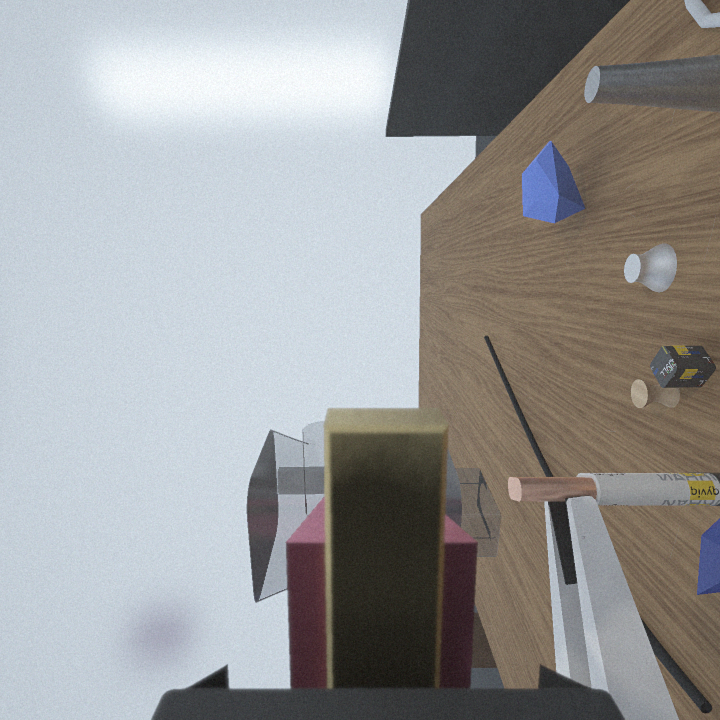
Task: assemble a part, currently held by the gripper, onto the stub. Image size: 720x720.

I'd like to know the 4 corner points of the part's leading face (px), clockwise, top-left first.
[479, 466], [502, 514], [497, 558], [476, 505]
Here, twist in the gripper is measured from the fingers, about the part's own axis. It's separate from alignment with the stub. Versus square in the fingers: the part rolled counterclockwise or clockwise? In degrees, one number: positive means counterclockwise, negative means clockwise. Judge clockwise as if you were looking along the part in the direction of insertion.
-7
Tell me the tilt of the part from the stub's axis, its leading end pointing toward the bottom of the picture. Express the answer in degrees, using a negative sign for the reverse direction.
0
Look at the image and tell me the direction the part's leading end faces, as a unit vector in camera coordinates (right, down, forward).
[1.00, 0.00, 0.00]
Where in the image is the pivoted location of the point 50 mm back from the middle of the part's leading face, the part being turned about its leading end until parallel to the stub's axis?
[304, 509]
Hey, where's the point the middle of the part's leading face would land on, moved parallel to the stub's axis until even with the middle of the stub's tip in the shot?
[555, 509]
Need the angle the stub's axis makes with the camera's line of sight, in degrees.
75°
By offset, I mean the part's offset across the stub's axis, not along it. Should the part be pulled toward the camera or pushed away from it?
pushed
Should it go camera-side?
No.
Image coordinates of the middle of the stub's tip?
[514, 488]
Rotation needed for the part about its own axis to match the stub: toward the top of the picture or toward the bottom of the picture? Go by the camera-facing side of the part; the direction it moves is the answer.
Up
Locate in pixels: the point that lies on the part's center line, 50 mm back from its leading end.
[302, 509]
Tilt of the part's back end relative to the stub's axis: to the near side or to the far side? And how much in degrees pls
Near side, 3°
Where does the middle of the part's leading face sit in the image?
[487, 509]
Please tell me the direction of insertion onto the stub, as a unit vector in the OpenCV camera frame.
[1.00, -0.01, -0.05]
